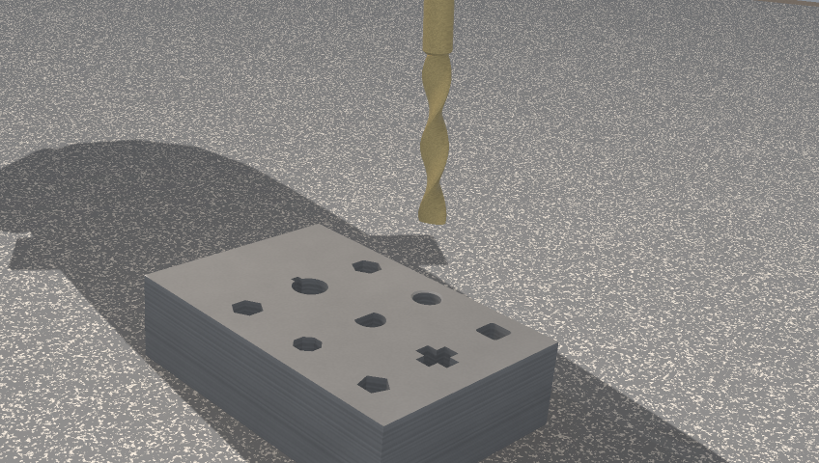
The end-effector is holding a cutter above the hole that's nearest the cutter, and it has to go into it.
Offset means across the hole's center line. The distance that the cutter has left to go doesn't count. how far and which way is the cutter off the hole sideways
0.7 mm left
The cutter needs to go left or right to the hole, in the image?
Right
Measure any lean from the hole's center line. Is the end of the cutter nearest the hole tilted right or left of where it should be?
right
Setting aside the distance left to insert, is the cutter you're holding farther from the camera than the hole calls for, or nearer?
Farther
